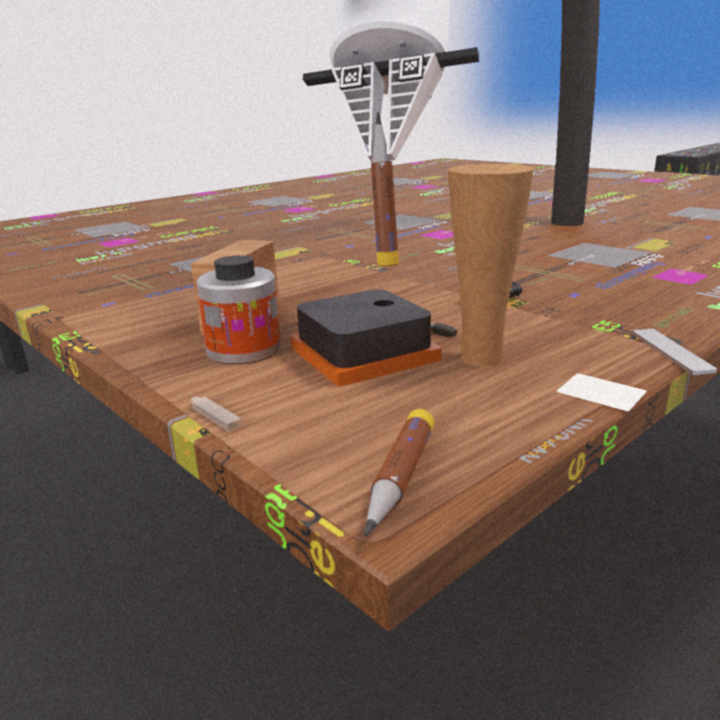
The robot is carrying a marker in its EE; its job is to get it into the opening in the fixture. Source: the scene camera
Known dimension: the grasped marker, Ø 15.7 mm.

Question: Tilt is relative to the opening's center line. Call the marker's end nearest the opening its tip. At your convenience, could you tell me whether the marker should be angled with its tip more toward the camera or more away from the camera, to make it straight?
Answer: Away
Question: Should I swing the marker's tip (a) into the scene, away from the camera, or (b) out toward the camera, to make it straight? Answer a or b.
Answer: a
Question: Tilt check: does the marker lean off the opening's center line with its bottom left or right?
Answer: right
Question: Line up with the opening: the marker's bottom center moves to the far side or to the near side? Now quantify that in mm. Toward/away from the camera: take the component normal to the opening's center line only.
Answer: Can't tell exactly from this view: probably between 7.0 mm to the near side and 4.0 mm to the far side. I'd look again from closer, or from another side.
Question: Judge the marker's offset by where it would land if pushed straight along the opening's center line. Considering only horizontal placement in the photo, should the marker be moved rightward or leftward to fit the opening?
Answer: It should be moved leftward.
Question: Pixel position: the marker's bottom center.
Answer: x=388, y=264
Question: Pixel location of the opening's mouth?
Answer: x=383, y=303
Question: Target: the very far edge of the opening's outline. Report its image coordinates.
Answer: x=383, y=299
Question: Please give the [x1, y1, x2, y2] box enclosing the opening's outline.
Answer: [373, 299, 394, 306]
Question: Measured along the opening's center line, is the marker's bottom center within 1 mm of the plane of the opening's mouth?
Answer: no
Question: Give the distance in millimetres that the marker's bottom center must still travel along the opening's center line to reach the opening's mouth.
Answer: 29.9 mm
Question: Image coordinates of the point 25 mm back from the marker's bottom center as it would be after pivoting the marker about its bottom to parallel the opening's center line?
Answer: x=387, y=231
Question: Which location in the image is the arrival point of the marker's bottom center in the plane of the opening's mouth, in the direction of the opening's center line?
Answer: x=388, y=303
